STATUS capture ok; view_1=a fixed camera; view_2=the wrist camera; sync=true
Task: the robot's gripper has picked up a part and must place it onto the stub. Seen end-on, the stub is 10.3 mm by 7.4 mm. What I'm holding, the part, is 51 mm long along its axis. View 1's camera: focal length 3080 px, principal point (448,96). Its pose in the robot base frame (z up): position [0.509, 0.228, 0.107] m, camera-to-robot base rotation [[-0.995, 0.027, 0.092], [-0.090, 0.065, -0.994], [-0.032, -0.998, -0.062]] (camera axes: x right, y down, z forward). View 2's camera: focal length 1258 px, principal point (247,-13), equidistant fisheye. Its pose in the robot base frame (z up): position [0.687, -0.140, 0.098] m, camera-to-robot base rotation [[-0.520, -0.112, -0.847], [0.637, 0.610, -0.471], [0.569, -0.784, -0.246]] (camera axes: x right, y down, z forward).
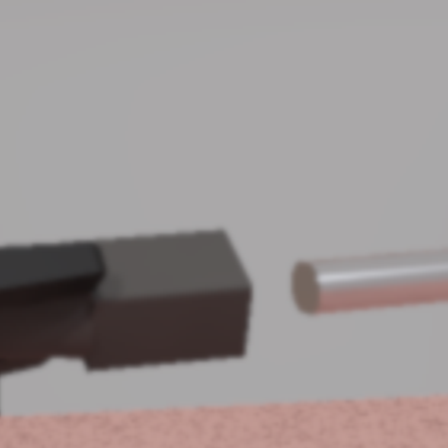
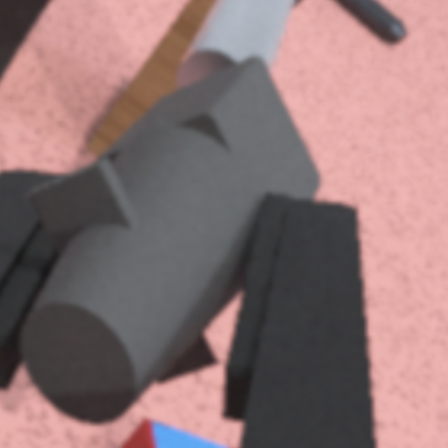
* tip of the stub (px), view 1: (305,288)
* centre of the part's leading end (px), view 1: (235,292)
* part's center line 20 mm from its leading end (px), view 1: (94,304)
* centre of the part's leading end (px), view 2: (240,141)
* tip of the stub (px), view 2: (219,88)
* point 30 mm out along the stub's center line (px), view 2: (176,189)
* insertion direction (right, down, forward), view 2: [0.11, -0.22, 0.97]
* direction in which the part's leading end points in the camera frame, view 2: [0.20, -0.17, 0.96]
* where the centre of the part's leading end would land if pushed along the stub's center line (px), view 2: (253,103)
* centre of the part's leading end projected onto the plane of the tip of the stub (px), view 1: (316,285)
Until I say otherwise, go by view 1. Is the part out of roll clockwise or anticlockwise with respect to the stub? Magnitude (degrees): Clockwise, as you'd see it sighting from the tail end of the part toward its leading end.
28 degrees clockwise
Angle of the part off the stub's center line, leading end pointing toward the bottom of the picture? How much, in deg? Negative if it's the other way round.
0
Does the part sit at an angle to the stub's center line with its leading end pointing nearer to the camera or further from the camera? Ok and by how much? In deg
6 degrees nearer
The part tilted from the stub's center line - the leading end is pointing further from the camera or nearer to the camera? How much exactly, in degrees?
6 degrees nearer
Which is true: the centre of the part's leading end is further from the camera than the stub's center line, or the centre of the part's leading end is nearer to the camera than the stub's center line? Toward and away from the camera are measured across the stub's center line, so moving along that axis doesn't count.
nearer
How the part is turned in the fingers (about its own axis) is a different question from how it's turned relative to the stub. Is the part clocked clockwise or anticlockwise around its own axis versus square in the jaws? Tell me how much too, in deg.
31 degrees anticlockwise
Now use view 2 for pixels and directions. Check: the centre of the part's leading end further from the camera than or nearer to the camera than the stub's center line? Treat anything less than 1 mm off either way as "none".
none
